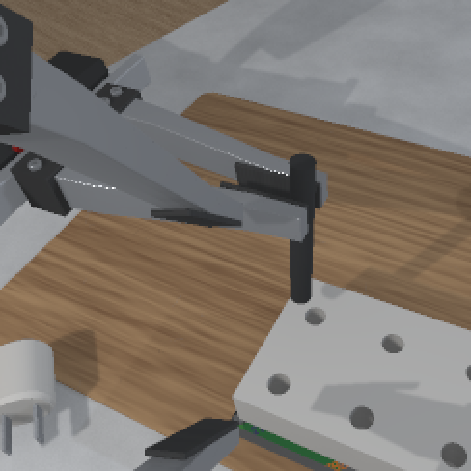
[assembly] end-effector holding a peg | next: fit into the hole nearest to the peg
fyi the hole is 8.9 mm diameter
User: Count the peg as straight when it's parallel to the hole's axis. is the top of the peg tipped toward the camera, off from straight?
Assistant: no
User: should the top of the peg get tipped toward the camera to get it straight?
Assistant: yes
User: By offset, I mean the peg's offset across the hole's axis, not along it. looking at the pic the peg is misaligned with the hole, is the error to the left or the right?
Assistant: to the left
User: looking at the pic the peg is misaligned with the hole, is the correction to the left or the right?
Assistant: to the right
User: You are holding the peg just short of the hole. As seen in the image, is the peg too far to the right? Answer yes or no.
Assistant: No
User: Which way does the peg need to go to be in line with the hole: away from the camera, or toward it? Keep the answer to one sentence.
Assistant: It needs to go toward the camera.
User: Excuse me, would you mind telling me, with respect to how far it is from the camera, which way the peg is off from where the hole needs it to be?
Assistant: Too far from the camera
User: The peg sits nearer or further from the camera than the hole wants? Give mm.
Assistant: Further, 3 mm.
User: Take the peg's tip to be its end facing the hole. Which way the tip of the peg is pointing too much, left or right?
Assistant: It points too much to the left.
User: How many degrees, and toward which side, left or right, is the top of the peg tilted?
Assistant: 4 degrees, right
